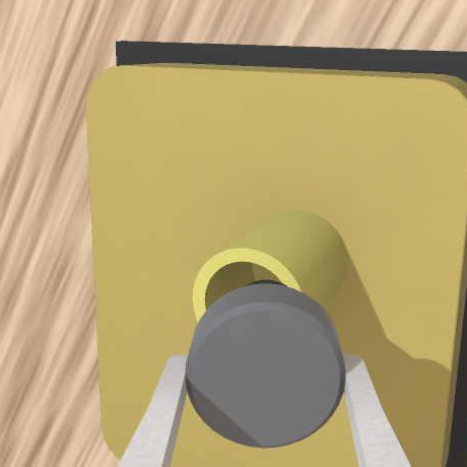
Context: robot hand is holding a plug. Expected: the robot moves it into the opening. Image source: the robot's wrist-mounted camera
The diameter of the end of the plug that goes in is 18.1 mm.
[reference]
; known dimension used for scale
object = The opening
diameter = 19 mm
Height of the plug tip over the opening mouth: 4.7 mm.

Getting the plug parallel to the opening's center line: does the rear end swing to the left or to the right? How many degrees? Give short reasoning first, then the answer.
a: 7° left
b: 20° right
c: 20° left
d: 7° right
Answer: Leading end at (266, 313)
20 mm back along its center line: (265, 358)
If it were straight, that would be at (225, 354)
The difference has a component of 38.2 px to the right
At about 5.61 px/mm, that's 38.2 / 5.61 = 6.8 mm
Its rear end leans asin(6.8 / 20) = 20° that way, so its leading end points to the left
=> c
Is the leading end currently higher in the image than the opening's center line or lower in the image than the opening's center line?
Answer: Higher
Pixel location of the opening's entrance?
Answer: (247, 306)
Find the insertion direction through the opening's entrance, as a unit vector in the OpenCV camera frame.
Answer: [0.34, -0.26, 0.90]
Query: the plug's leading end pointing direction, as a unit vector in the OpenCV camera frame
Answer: [0.00, -0.28, 0.96]
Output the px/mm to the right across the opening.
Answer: 4.6
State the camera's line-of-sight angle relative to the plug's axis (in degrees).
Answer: 22°
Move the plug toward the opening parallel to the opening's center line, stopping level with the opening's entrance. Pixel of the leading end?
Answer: (274, 305)
